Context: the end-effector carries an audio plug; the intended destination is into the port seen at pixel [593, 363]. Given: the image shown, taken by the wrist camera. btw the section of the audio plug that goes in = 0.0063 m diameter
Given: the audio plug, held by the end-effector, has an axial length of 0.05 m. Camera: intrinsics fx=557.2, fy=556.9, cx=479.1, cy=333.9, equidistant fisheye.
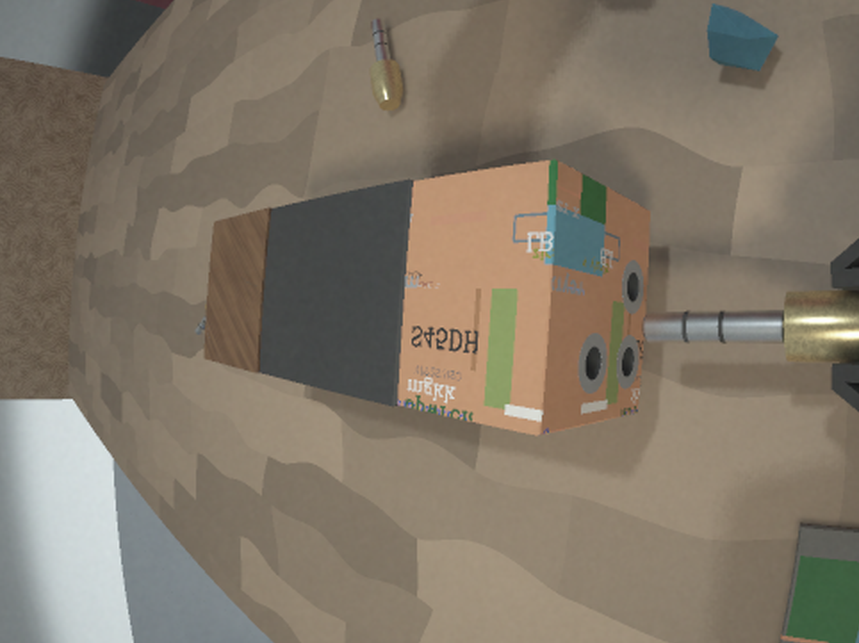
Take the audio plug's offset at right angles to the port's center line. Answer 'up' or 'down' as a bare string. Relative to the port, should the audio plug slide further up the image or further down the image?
down

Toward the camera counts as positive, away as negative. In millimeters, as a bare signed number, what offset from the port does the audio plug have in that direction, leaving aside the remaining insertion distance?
-8.3

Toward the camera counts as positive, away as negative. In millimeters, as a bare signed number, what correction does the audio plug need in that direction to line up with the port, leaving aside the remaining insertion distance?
8.3

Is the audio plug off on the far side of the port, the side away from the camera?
Yes

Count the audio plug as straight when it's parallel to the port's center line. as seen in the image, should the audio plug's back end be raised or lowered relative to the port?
it should be lowered.

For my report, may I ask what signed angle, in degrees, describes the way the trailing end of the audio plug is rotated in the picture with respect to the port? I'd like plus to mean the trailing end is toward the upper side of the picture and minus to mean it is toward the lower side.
+4°

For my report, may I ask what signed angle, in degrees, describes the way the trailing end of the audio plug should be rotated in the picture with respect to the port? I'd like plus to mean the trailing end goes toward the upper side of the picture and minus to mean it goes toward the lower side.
-4°
